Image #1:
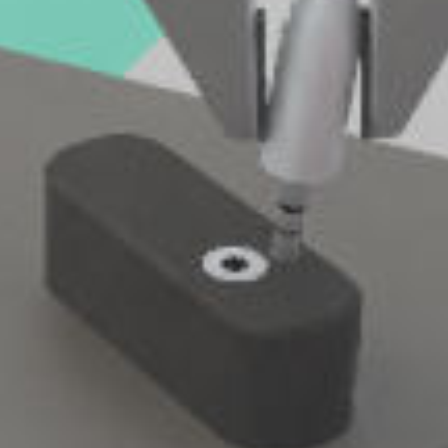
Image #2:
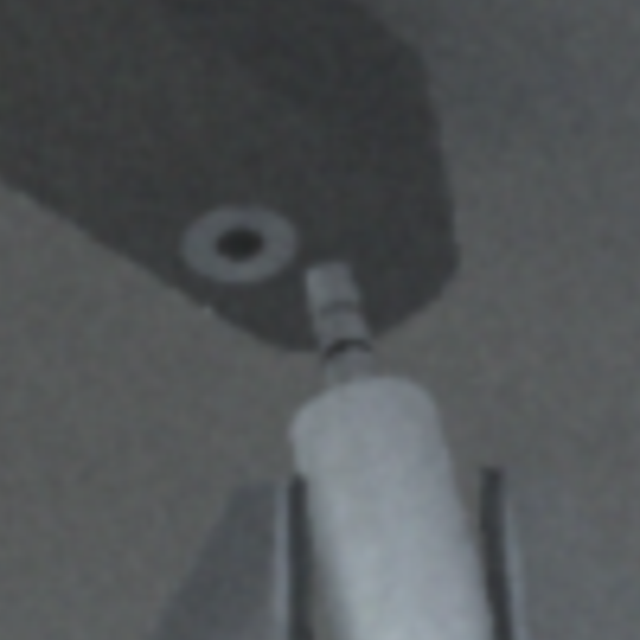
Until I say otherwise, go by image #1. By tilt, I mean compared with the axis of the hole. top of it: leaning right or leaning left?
right
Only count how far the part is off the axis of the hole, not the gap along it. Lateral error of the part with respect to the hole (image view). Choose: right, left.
Right
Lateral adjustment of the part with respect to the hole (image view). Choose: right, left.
Left
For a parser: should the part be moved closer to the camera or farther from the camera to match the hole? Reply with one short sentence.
It should be moved farther from the camera.
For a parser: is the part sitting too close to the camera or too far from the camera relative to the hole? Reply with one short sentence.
It is too close to the camera.
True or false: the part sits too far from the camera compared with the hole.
False
